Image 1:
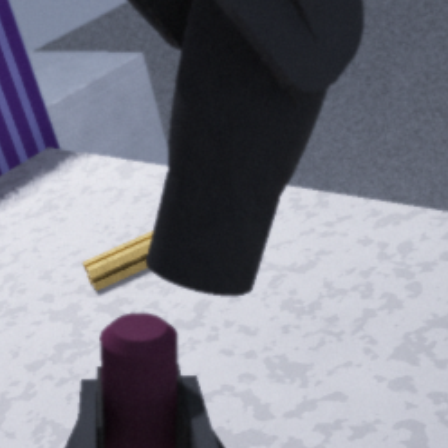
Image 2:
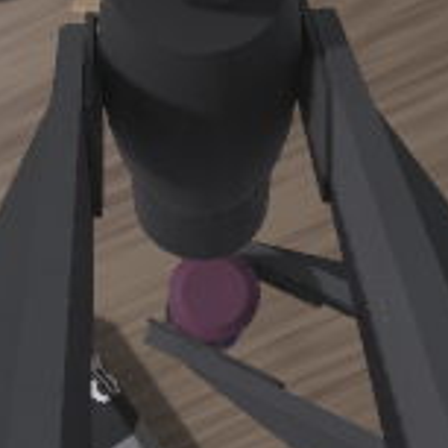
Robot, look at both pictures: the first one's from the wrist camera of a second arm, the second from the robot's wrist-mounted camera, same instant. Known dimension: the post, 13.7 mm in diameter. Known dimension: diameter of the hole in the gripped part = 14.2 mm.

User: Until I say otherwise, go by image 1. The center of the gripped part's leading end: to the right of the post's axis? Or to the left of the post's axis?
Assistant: Right
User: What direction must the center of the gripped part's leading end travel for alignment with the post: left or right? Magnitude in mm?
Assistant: 10.3 mm left
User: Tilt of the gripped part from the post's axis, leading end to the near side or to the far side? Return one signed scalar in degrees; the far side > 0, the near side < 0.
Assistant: -9
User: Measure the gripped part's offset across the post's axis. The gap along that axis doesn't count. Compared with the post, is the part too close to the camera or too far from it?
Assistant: Too far
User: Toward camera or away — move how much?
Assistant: 8.4 mm toward the camera.
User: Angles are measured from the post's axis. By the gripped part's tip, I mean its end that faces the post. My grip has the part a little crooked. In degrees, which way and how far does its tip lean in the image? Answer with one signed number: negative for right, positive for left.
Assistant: 13°
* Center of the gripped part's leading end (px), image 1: (199, 275)
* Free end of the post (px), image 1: (138, 326)
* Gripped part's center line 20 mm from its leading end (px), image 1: (229, 160)
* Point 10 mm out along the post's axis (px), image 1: (138, 273)
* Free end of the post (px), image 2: (214, 292)
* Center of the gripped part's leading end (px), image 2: (201, 197)
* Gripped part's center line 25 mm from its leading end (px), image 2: (200, 118)
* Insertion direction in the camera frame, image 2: [0.00, 0.23, 0.97]
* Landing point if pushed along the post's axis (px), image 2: (200, 202)
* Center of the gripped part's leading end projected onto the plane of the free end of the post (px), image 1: (198, 303)
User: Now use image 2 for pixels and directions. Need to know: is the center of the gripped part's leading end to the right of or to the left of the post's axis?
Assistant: Left
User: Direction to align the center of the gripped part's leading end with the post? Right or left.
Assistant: Right
